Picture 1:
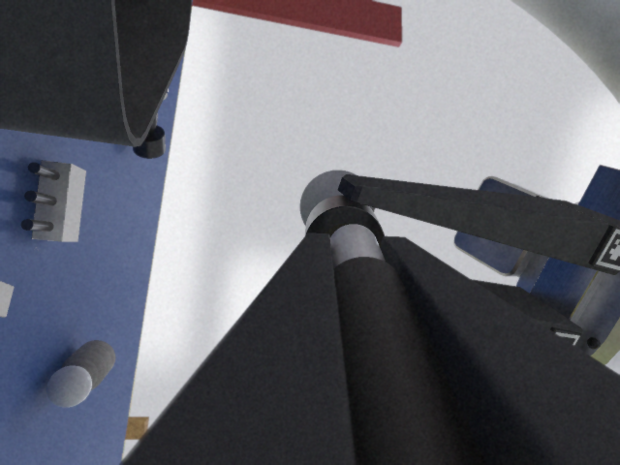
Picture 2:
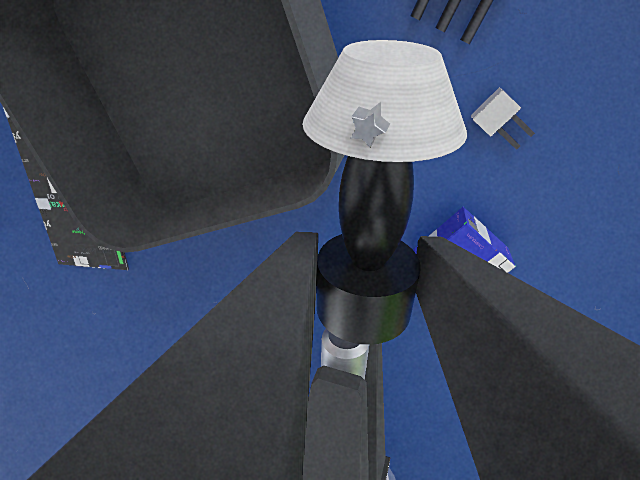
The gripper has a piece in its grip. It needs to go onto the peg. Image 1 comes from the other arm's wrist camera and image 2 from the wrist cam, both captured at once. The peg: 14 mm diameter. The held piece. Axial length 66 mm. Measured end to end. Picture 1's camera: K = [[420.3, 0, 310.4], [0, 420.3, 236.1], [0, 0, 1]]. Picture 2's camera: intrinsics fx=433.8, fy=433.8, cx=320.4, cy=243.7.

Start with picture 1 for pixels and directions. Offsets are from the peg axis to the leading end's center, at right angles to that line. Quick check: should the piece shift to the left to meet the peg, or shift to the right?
It should shift to the right.
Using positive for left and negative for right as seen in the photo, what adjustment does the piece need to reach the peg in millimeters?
-2.2 mm
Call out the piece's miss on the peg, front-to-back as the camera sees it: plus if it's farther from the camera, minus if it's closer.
+3.5 mm
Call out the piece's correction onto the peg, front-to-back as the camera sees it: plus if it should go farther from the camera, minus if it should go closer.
-3.5 mm
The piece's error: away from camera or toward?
Away from the camera.
